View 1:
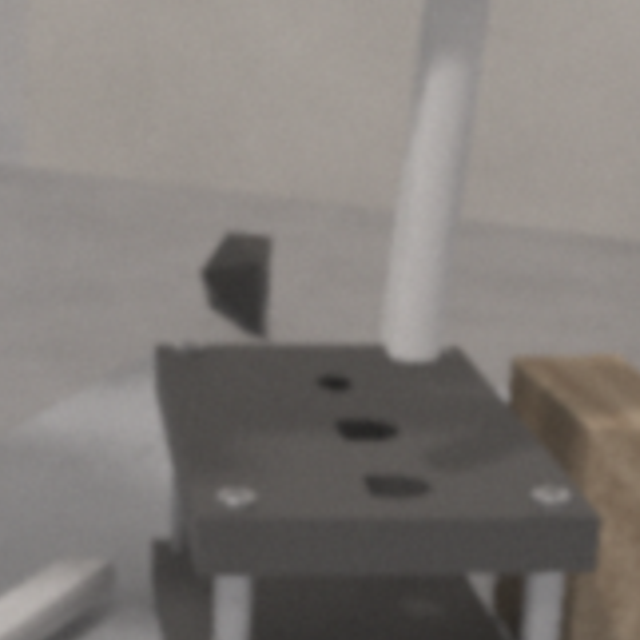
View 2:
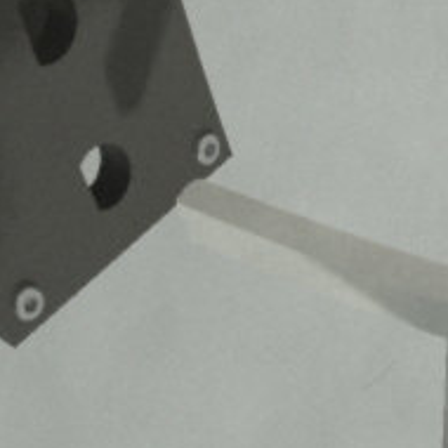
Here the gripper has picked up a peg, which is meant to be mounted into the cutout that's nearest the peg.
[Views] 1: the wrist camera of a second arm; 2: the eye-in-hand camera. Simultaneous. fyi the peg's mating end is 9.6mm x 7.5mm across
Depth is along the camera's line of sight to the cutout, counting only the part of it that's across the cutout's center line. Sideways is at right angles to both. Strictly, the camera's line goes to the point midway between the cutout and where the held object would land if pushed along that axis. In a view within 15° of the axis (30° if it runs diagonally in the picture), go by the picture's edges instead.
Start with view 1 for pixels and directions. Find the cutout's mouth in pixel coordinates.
(391, 486)
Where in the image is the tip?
(405, 351)
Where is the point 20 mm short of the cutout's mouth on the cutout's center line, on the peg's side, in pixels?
(399, 343)
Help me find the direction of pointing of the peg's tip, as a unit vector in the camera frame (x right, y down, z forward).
[-0.09, 0.91, 0.42]
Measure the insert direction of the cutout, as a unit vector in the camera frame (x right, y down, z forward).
[-0.02, 0.94, 0.34]
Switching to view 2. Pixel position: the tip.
(192, 209)
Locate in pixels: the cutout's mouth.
(104, 177)
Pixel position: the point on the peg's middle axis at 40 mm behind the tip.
(438, 300)
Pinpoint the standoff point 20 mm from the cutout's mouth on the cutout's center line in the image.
(194, 215)
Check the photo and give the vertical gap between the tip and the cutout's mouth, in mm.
18.9 mm
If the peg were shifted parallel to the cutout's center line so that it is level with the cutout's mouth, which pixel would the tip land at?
(108, 173)
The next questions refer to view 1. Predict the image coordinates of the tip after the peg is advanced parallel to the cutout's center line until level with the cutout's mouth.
(397, 486)
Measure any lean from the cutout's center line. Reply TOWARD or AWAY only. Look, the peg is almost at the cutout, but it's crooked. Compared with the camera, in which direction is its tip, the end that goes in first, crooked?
AWAY
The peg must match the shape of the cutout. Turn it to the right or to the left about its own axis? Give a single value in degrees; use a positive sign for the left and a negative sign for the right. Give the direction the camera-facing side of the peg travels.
1.3
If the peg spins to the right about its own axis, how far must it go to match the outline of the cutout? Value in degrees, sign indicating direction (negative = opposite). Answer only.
-1.3
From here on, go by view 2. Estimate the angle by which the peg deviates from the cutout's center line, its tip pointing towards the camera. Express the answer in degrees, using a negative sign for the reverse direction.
5.8
